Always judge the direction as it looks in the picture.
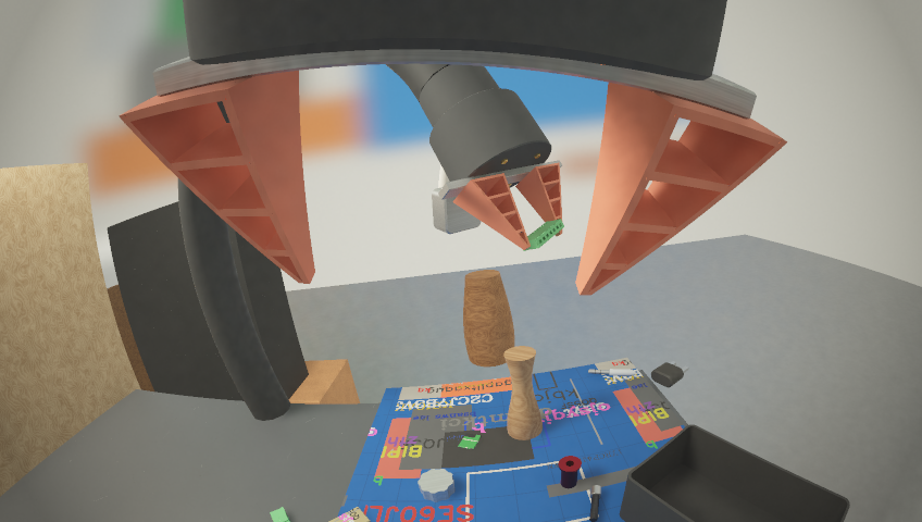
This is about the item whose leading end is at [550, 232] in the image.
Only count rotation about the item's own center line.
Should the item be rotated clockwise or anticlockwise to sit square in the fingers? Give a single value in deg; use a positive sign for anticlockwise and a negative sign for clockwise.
-13
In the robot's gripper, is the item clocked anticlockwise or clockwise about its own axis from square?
anticlockwise
